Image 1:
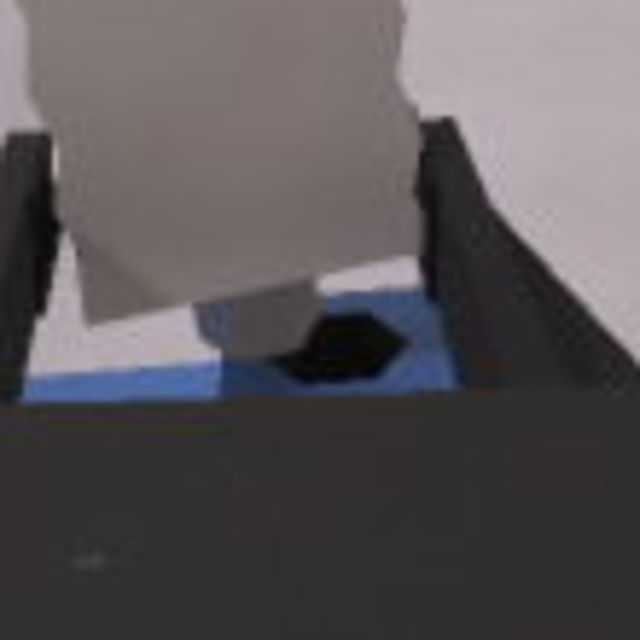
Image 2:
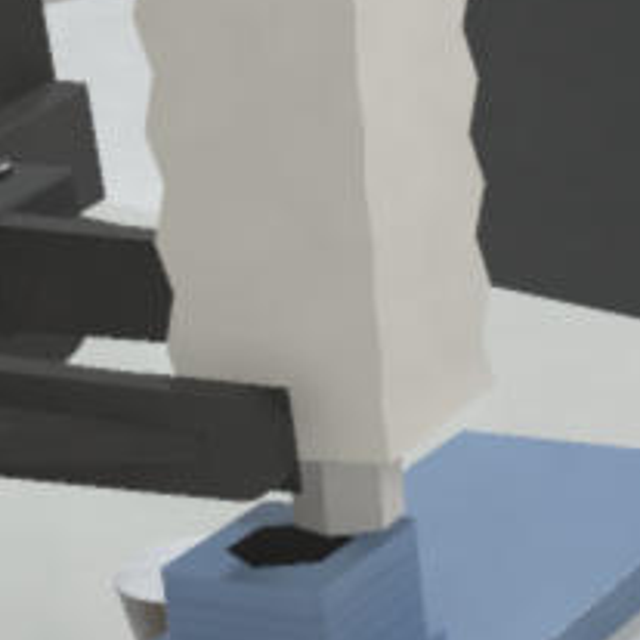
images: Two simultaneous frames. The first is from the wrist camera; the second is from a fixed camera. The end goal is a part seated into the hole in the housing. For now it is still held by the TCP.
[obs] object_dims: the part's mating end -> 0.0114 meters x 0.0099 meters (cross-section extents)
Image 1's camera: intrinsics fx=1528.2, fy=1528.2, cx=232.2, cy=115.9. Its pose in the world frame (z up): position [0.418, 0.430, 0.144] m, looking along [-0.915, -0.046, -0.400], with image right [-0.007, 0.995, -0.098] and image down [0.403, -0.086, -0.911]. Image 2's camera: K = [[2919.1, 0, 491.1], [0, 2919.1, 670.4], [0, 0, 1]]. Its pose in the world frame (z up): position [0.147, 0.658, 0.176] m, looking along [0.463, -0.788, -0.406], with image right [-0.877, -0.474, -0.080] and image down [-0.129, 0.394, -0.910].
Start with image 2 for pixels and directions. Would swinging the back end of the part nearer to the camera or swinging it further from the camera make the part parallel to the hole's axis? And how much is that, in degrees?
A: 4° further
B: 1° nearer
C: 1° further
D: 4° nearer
D

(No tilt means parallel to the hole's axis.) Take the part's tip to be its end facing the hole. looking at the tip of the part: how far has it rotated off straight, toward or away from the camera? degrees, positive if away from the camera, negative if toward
-4°

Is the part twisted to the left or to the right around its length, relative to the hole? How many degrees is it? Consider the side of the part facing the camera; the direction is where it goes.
Right, 9°

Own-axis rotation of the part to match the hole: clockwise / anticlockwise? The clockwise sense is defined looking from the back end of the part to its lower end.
Clockwise

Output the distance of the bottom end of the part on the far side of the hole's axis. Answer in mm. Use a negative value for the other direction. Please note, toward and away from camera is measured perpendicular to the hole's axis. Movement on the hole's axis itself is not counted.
3.6

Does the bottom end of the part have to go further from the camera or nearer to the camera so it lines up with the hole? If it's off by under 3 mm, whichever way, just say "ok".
Nearer
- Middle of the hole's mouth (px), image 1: [335, 347]
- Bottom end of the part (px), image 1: [261, 328]
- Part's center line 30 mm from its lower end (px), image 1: [203, 23]
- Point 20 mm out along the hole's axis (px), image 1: [318, 143]
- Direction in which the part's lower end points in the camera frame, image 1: [0.17, 0.90, 0.41]
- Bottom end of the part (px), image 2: [349, 519]
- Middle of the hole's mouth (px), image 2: [289, 544]
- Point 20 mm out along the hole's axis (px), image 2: [267, 354]
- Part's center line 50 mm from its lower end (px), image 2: [309, 21]
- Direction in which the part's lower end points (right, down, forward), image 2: [0.06, 0.94, 0.34]
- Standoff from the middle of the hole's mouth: 0.5 mm
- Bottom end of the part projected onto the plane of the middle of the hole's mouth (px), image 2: [350, 524]
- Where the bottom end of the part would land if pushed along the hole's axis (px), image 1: [261, 333]

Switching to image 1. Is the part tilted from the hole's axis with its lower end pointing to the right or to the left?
Right
